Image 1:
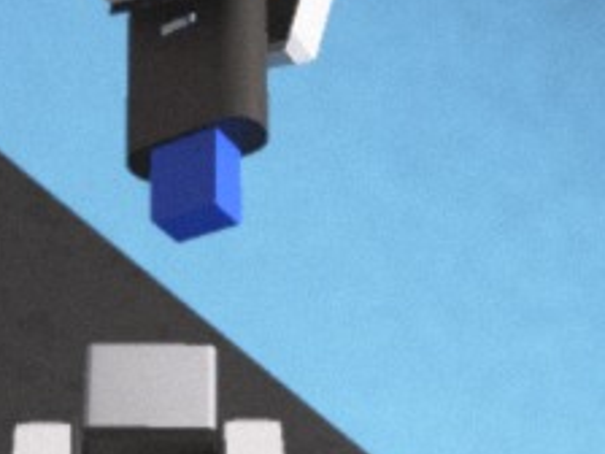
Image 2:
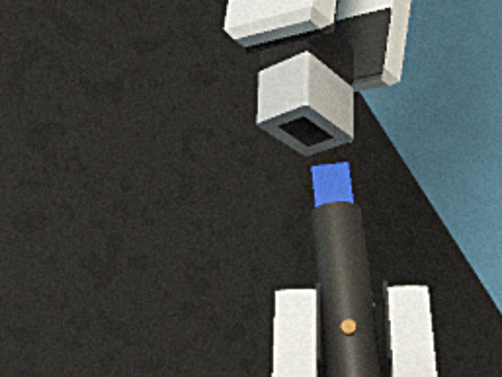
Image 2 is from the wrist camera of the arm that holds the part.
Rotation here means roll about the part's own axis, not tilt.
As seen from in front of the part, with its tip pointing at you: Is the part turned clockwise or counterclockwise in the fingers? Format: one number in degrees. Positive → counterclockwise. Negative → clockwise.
-2

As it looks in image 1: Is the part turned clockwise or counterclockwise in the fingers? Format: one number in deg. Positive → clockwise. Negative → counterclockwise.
2

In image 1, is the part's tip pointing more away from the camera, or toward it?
toward

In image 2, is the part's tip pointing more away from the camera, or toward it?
away
